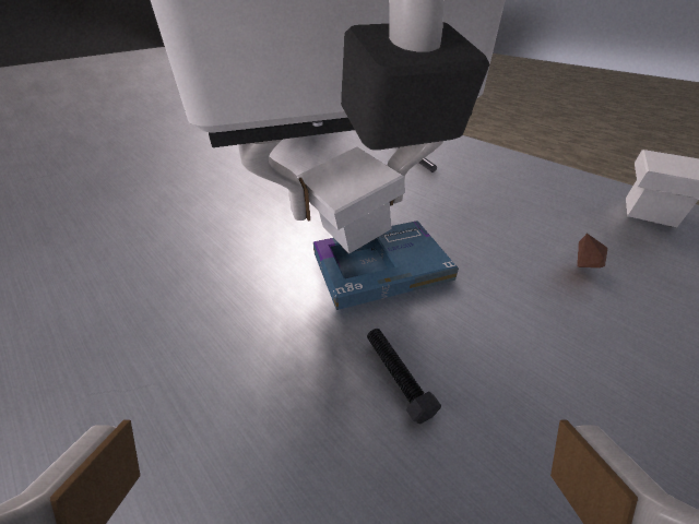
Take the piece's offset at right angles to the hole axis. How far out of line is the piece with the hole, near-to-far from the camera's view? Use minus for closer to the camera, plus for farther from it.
+11.2 mm
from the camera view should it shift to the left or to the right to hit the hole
to the right
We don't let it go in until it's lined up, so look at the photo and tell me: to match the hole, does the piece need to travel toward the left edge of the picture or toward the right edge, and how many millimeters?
Toward the right edge, 3.4 mm
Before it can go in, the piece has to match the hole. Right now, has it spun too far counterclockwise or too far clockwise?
counterclockwise
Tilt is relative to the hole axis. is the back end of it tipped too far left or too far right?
left
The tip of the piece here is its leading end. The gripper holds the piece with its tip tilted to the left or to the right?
The tip is tilted to the right.
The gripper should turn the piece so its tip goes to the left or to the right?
So the tip goes to the left.
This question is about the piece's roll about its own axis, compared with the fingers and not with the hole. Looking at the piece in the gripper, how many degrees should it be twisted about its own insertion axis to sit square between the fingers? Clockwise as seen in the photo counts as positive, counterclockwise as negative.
15°
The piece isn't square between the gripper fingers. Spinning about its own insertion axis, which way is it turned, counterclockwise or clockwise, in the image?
counterclockwise
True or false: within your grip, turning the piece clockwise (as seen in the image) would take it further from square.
False
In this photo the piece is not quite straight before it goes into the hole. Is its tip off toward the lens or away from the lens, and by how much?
Away from the lens, 7°
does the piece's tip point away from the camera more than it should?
yes
